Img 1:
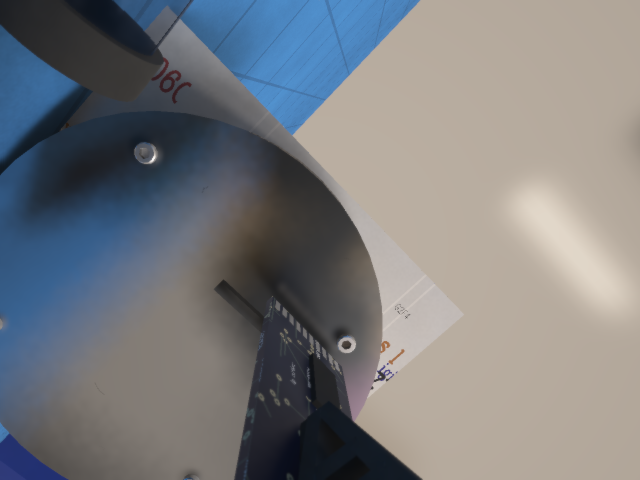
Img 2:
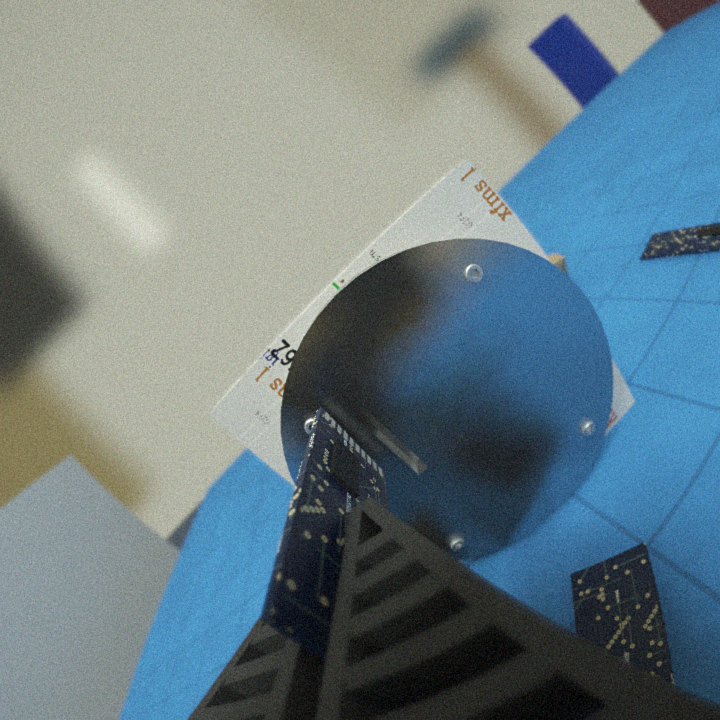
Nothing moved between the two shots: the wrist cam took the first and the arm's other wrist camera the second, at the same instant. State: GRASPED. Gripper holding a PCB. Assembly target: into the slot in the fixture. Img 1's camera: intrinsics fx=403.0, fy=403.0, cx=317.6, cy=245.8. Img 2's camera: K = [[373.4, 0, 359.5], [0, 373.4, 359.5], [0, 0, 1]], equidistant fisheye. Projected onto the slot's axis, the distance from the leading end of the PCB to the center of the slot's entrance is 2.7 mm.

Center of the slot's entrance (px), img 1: [258, 321]
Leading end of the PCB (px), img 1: [305, 334]
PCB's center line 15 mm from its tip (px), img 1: [307, 375]
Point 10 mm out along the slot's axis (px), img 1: [251, 342]
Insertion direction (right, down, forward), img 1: [-0.01, -0.22, 0.98]
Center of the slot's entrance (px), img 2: [392, 443]
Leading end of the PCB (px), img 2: [351, 442]
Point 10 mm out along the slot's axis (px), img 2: [398, 464]
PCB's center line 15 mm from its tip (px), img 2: [350, 475]
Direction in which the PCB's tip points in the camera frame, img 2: [-0.01, -0.21, 0.98]
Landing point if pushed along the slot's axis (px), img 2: [351, 437]
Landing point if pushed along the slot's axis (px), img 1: [305, 329]
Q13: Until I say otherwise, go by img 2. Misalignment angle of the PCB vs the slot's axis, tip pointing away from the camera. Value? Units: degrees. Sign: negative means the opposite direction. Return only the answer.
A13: +3
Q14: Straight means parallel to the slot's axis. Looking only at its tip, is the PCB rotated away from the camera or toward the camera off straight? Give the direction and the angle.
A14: Away from the camera, 3°
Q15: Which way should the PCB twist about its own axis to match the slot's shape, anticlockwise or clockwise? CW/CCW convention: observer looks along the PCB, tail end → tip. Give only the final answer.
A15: Anticlockwise
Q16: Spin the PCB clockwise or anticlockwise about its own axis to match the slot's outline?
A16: Anticlockwise
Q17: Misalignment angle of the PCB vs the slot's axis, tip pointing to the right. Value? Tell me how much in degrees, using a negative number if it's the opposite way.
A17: +2
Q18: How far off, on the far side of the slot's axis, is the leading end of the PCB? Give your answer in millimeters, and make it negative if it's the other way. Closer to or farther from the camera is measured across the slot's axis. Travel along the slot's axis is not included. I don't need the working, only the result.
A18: -3.5
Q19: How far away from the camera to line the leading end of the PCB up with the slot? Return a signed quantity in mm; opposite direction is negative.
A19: +3.5
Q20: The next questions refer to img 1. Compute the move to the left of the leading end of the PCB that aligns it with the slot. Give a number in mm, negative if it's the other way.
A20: +10.1
